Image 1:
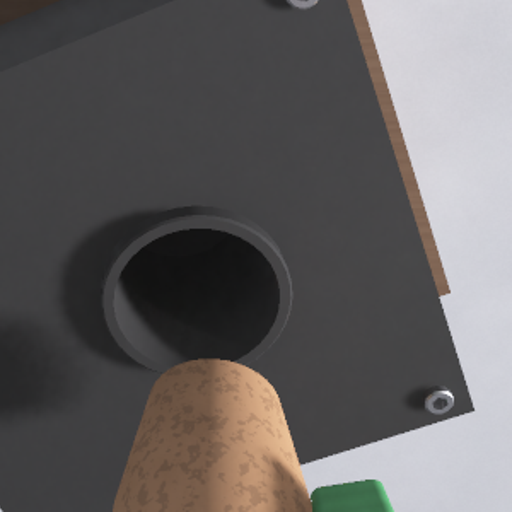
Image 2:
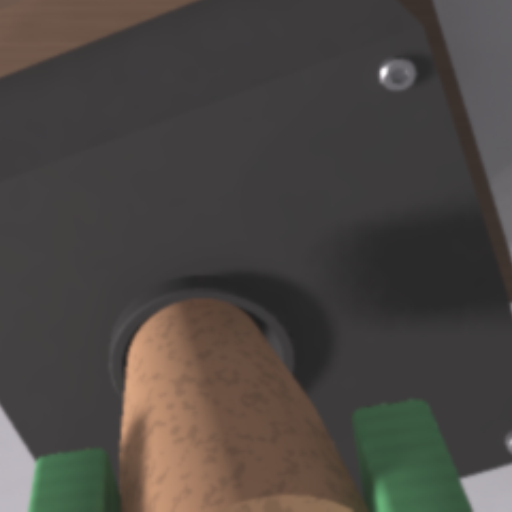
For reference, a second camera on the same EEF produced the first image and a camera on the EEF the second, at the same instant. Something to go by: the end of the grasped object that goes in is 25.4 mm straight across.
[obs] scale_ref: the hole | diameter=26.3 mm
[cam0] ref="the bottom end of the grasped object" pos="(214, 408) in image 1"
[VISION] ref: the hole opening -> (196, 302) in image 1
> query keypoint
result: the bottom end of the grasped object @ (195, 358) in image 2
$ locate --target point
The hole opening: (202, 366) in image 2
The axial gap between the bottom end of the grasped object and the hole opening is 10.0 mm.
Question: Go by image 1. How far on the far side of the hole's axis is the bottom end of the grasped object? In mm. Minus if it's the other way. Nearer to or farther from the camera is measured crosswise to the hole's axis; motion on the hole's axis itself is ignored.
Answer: 11.8
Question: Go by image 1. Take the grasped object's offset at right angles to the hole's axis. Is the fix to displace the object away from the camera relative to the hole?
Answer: No
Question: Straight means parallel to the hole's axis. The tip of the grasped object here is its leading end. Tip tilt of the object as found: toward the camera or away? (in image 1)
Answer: As found, the tip is tilted 4° toward the camera.
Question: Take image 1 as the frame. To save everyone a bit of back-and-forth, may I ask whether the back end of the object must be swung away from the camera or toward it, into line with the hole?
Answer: Toward
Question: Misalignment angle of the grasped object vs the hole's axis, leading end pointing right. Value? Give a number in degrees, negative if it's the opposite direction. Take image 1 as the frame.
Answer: 8
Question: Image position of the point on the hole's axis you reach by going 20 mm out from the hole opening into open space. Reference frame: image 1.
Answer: (213, 394)
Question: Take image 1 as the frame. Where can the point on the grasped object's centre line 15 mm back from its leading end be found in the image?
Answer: (213, 503)
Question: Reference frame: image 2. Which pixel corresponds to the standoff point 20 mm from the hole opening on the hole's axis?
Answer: (212, 484)
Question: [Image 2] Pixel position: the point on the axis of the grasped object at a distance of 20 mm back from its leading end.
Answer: (228, 478)
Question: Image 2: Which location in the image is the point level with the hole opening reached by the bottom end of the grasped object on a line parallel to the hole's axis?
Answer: (191, 308)
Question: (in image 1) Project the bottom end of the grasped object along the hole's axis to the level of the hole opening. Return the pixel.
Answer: (206, 362)
